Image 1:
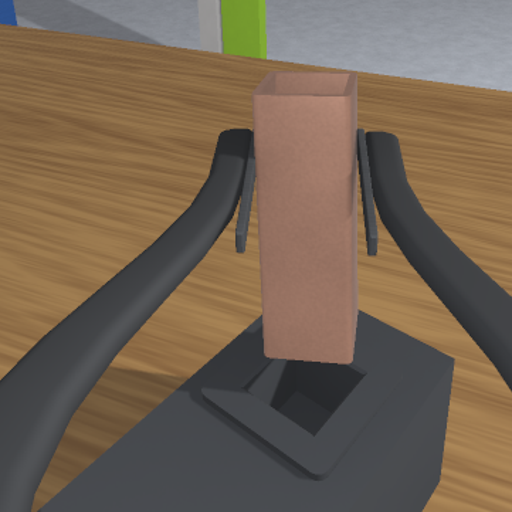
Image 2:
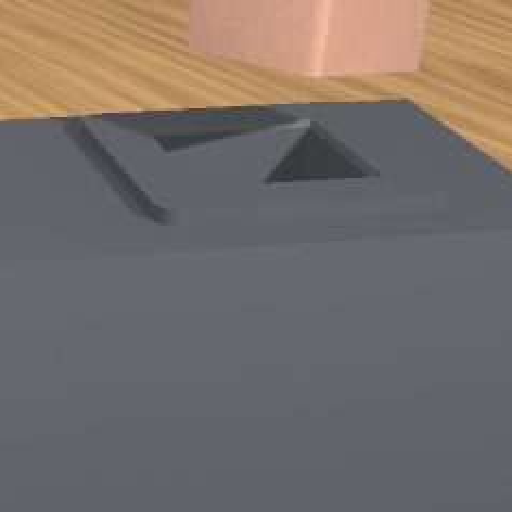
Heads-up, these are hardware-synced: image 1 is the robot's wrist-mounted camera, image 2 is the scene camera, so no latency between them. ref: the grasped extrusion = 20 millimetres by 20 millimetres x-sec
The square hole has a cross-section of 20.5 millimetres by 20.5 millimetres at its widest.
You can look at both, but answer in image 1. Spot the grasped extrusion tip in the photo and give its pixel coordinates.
(313, 332)

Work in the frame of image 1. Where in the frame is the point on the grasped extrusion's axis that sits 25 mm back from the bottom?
(310, 237)

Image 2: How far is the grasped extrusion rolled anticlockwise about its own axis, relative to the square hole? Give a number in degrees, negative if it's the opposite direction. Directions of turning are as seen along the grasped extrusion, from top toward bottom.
29

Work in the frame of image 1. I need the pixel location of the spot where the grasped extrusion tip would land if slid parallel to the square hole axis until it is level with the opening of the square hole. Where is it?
(312, 366)

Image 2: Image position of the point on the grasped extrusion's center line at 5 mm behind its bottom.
(307, 14)

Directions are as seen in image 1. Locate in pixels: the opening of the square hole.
(303, 378)

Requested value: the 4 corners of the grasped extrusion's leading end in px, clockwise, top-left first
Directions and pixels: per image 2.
(180, 47), (289, 42), (422, 70), (314, 77)

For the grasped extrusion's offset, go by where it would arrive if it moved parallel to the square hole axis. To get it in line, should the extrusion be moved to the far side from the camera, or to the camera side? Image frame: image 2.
To the camera side, 2 mm.

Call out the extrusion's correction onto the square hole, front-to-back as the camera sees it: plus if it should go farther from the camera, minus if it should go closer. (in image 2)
-2 mm

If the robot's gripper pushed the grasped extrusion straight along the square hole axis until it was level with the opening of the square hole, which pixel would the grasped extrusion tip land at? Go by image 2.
(292, 148)

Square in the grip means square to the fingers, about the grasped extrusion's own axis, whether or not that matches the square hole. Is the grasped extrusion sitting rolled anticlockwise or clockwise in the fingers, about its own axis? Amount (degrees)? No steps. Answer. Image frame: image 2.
Clockwise, 8°

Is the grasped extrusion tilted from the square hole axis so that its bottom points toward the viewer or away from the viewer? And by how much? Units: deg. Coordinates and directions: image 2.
Toward, 8°

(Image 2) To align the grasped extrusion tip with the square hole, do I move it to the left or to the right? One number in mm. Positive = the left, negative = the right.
4

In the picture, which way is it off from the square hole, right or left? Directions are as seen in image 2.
right

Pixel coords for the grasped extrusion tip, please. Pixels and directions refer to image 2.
(301, 58)

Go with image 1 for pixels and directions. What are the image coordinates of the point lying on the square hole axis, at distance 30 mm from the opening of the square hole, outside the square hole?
(304, 277)

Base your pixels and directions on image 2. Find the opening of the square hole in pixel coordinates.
(259, 151)

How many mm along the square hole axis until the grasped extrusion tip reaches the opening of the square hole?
11 mm
